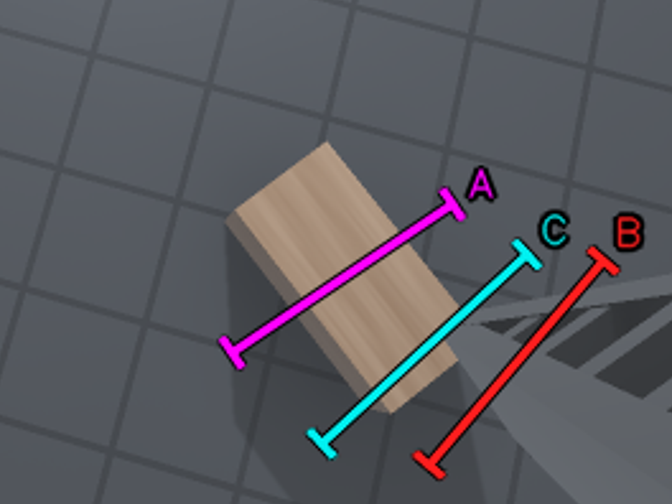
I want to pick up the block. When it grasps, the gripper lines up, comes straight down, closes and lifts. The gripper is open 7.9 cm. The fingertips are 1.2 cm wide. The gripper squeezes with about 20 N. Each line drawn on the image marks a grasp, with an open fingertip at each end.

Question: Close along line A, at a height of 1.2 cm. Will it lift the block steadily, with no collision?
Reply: Yes.
